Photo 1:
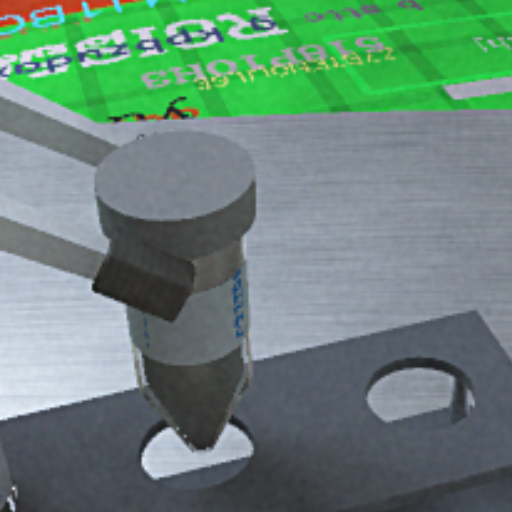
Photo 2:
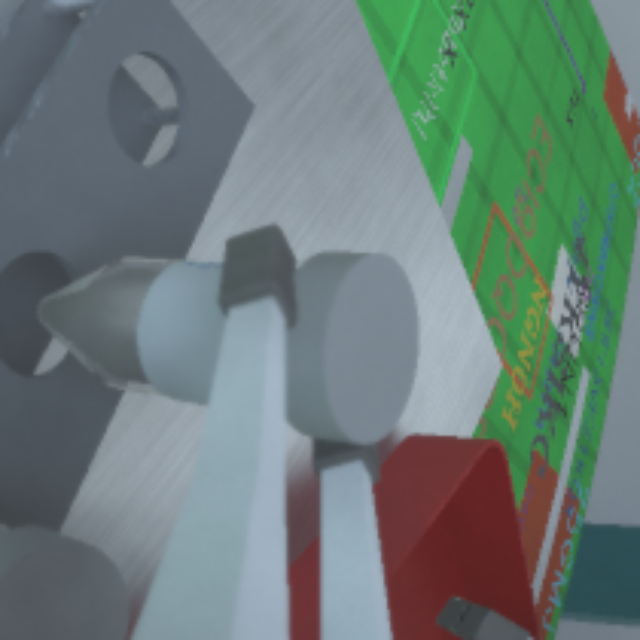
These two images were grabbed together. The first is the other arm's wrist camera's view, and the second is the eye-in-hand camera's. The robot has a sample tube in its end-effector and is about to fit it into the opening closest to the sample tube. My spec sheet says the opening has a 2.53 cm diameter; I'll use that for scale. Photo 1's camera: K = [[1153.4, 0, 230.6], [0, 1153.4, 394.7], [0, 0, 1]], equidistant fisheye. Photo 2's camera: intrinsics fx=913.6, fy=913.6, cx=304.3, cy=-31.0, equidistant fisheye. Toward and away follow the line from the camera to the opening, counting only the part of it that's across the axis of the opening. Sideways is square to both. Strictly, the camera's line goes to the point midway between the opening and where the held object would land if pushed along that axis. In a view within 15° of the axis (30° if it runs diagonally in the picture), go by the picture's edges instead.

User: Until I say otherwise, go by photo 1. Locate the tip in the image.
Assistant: (201, 443)
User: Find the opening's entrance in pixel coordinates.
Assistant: (196, 447)
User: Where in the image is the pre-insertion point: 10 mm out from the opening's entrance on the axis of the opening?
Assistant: (191, 414)
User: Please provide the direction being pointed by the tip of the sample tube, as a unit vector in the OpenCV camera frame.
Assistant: [0.05, 0.71, 0.70]
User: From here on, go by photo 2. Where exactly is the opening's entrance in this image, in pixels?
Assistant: (40, 315)
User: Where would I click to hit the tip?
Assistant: (48, 311)
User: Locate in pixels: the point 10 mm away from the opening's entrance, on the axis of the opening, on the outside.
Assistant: (73, 319)
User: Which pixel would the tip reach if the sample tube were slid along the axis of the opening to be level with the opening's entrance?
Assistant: (44, 311)
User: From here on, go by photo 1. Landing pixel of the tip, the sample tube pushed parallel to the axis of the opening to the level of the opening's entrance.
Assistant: (202, 447)
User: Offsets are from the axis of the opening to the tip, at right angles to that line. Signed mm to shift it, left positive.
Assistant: 1.3 mm
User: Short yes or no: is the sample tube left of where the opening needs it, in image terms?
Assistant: No
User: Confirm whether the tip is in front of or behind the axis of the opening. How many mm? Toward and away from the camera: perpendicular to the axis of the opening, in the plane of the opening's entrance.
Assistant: In front, 0.3 mm
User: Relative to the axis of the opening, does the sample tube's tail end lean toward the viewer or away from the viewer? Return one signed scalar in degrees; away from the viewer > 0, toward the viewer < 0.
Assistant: -3.0
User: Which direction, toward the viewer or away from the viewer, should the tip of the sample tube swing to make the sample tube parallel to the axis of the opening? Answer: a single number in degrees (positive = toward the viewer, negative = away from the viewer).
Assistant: 3.0
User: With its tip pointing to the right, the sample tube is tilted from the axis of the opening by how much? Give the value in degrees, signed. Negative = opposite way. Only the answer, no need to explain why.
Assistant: -1.0
